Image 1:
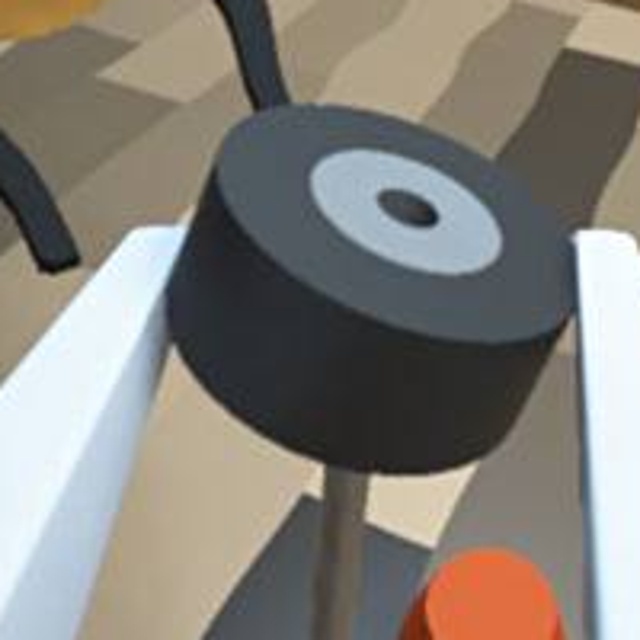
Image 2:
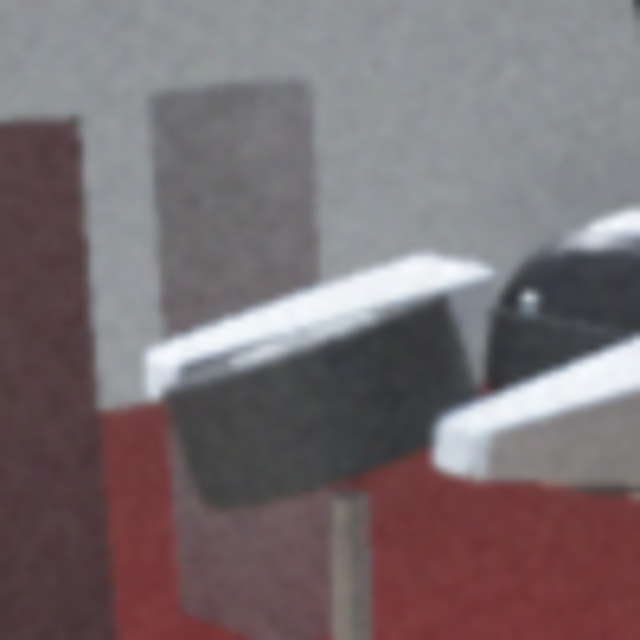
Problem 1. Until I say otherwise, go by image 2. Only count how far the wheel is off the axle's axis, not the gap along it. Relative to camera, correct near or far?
Far
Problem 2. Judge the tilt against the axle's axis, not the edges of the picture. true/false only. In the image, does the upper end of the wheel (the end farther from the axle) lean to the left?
true
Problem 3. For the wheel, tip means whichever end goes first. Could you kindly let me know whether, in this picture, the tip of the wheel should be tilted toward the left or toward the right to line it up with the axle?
The tip should be tilted toward the left.
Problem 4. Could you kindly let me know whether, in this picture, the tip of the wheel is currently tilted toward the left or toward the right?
The tip is tilted toward the right.
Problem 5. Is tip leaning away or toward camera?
toward
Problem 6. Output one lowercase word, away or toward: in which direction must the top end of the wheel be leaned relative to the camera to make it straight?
toward
